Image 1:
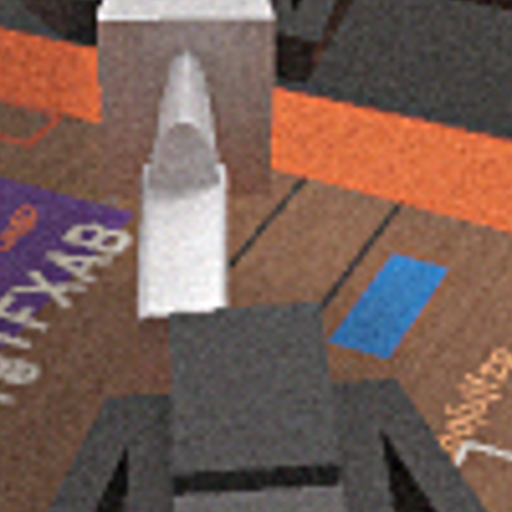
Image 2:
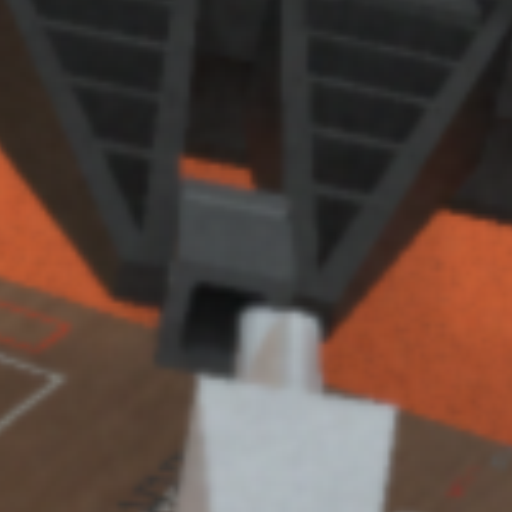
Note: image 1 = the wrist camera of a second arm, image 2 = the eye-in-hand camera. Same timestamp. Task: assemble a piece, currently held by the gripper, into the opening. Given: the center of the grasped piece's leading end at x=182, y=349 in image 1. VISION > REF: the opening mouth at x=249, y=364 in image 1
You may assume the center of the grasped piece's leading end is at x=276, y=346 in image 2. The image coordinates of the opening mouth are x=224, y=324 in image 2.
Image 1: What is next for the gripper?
Roll the piece 3 degrees clockwise, as seen from its rear end. Shift the piece 5 mm right. Then push it straight in.

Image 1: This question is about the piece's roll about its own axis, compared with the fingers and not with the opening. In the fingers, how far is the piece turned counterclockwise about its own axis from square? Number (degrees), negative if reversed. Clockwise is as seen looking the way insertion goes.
-14
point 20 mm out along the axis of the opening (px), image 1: x=238, y=193
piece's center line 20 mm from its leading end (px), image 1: x=185, y=179
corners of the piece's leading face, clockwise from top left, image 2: x=245, y=305, x=320, y=317, x=307, y=386, x=233, y=375
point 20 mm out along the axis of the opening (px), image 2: x=224, y=424
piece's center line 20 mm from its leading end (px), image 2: x=276, y=446
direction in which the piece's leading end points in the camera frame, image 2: [0.03, -0.42, 0.91]
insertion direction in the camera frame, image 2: [0.00, -0.44, 0.90]
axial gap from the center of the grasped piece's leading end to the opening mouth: 2 mm
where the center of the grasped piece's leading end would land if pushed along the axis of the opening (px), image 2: x=275, y=336
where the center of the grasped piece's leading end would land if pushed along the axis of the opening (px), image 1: x=182, y=370

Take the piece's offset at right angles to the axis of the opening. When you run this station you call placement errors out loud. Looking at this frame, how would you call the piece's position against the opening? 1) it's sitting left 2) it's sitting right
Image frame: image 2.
2

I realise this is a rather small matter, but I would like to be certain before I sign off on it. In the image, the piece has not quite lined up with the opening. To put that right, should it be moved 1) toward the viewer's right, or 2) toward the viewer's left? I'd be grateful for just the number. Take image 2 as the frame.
2
